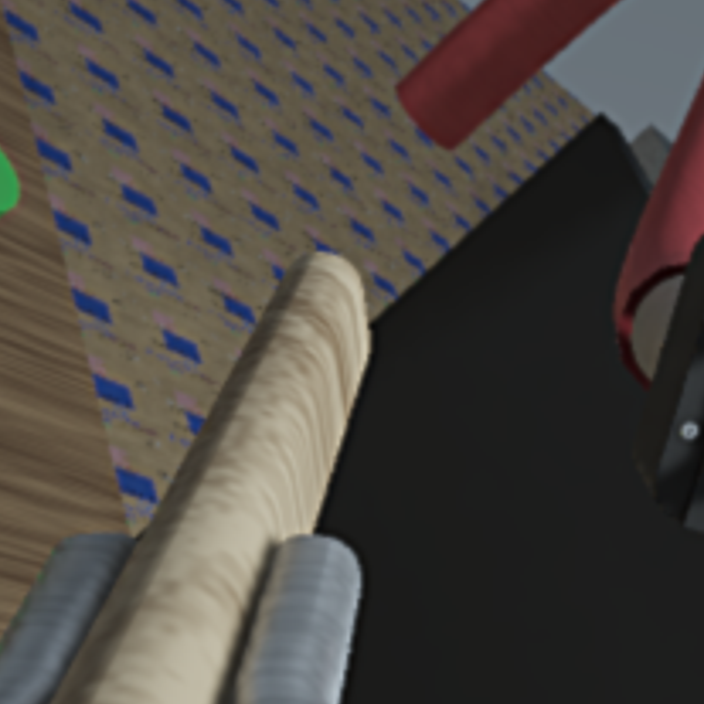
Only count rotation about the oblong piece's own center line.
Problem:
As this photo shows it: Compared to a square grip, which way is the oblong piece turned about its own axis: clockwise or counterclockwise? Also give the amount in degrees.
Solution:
counterclockwise, 5 degrees
